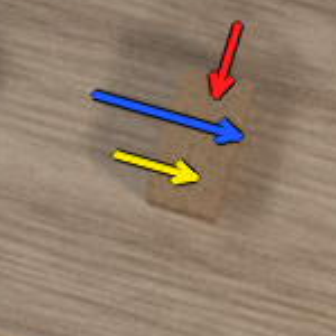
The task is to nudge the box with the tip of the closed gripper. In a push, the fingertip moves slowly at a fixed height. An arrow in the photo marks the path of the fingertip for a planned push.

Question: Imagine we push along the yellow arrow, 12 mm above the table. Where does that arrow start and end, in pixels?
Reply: From [116, 154] to [194, 177]

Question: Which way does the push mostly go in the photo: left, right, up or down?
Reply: right

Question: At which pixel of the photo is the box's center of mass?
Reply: [200, 146]

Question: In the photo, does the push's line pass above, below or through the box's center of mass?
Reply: Below it

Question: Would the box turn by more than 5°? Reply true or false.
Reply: true
